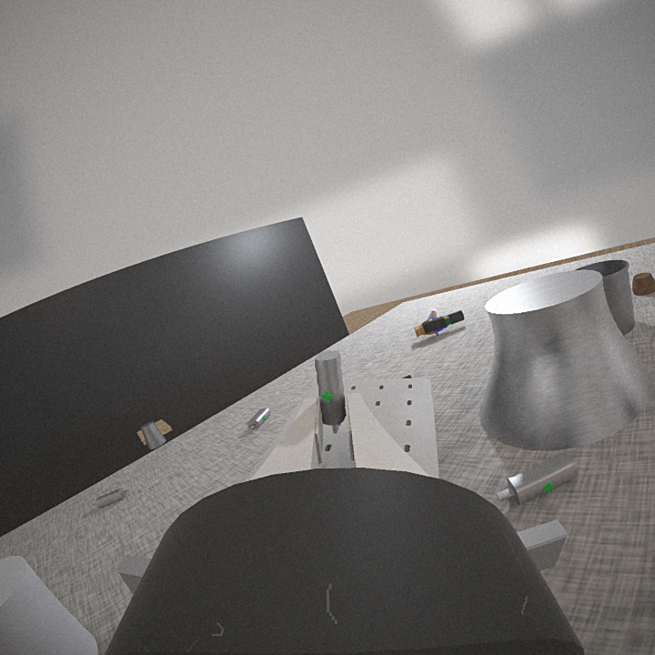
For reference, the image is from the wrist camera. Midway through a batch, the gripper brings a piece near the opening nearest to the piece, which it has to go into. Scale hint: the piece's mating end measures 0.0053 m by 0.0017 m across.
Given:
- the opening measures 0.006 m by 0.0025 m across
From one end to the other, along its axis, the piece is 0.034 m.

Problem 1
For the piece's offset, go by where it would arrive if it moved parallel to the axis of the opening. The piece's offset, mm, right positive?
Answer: 4 mm
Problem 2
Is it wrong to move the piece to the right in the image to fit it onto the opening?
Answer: Yes
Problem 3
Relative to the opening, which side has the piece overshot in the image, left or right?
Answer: Right
